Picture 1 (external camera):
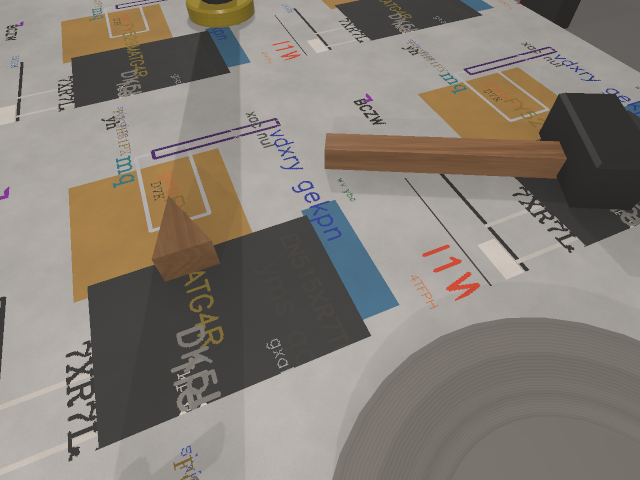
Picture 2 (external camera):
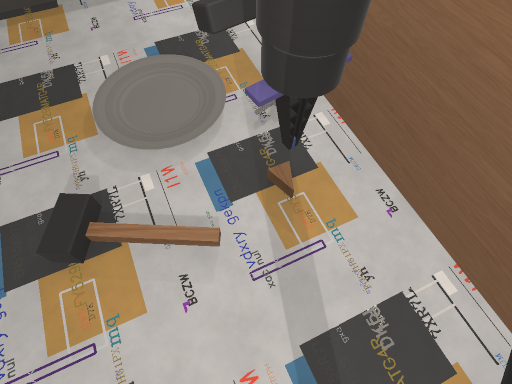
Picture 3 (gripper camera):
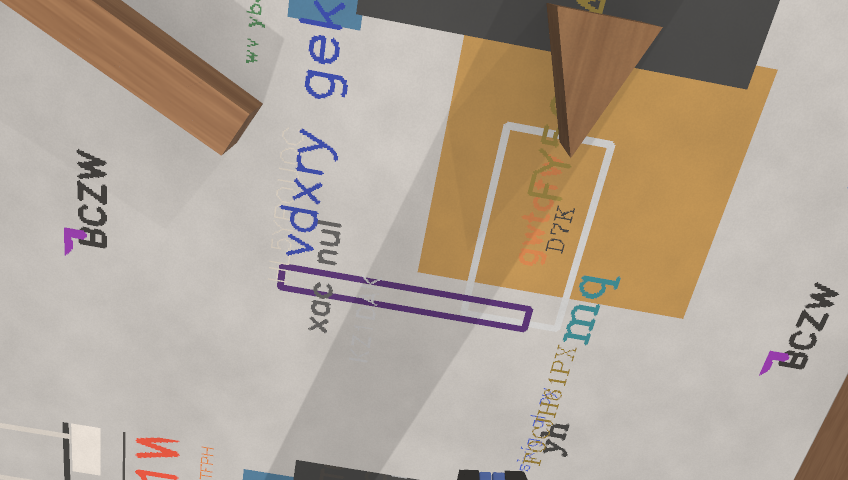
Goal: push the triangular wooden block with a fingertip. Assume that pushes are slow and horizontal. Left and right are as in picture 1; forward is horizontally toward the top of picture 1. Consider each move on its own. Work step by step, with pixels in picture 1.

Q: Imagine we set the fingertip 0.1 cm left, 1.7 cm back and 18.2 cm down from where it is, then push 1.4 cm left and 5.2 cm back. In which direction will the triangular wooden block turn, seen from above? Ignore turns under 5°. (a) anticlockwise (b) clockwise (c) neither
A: Center of mass: (182, 242)
Path: (212, 191) to (180, 242)
Looking along the push, its line passes 0.3 cm right of the center of mass.
The fingertip meets that side 32° from head-on, so it slides along it, and the force ends up right of the center of mass.
That turns it counterclockwise.
Answer: a

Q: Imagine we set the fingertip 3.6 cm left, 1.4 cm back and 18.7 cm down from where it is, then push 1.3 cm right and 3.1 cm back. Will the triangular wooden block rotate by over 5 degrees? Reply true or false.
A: Center of mass: (182, 242)
Path: (171, 192) to (178, 221)
The line of the push goes through the center of mass.
That leaves almost no lever to turn it.
Answer: false
